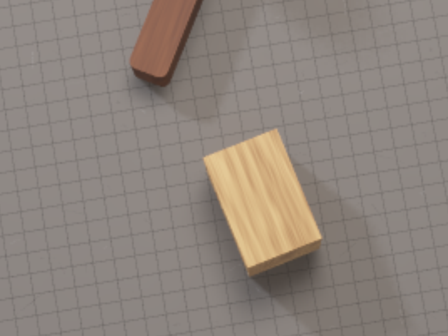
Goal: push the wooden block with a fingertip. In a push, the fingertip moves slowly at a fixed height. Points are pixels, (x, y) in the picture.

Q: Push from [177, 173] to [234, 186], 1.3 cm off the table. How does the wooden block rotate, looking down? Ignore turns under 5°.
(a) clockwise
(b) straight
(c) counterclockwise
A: a

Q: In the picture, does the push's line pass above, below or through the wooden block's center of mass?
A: Above it

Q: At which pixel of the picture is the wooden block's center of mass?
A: [262, 204]
